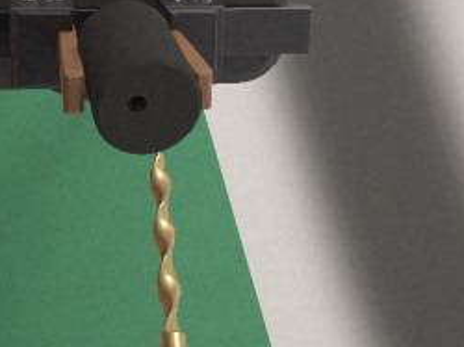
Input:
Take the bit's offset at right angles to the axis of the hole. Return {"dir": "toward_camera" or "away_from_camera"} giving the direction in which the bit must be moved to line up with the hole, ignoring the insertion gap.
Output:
{"dir": "away_from_camera"}
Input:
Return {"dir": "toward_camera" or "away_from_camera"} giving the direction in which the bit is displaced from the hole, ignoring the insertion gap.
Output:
{"dir": "toward_camera"}
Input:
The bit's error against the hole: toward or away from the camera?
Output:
Toward
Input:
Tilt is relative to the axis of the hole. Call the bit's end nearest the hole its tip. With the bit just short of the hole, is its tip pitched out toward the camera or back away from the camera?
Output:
Out toward the camera
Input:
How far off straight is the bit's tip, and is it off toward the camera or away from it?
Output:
20.2°, toward the camera
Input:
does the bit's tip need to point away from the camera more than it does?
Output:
yes
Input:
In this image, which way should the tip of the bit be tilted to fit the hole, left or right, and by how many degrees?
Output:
Left, 12.9 degrees
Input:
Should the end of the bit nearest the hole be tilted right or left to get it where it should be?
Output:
left
